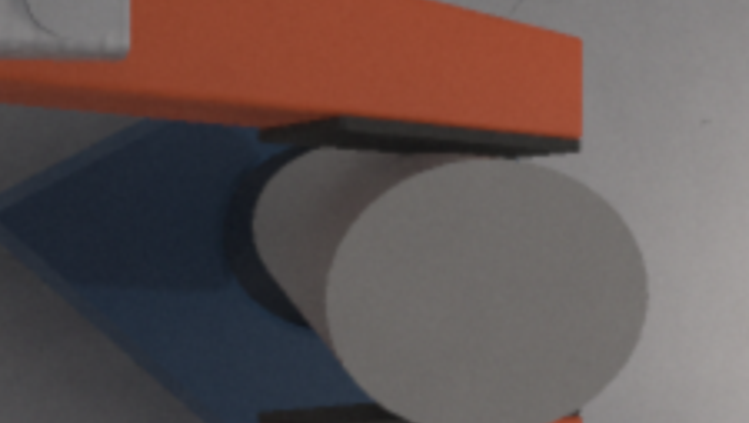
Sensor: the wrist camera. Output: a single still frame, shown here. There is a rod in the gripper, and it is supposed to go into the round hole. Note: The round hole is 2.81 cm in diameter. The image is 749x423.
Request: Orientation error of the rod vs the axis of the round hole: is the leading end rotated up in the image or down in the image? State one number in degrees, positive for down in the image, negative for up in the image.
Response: -3
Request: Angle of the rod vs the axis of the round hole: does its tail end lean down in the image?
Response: yes
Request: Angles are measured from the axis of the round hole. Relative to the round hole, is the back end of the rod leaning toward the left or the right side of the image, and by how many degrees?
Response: Toward the left side, 8 degrees
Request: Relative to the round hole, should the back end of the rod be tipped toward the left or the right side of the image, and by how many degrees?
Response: Toward the right side, 8 degrees
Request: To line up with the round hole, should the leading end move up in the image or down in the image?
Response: down
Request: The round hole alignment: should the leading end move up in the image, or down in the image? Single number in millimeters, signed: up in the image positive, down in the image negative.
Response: -1
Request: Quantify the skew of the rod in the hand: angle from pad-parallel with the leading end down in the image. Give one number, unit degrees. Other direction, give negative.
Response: -6
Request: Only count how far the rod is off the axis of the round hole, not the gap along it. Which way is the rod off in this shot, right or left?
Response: It's off to the left.
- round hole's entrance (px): [350, 236]
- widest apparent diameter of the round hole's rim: 237 px
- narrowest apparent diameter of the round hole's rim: 194 px
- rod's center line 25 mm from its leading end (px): [390, 242]
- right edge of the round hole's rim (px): [461, 233]
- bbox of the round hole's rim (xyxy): [224, 138, 461, 333]
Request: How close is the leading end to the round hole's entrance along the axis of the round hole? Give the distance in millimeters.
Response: Can't tell exactly from nearly end-on: probably 2 to 23 mm. A look from the side would help.
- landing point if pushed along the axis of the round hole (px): [340, 226]
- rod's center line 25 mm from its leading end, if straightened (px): [426, 232]
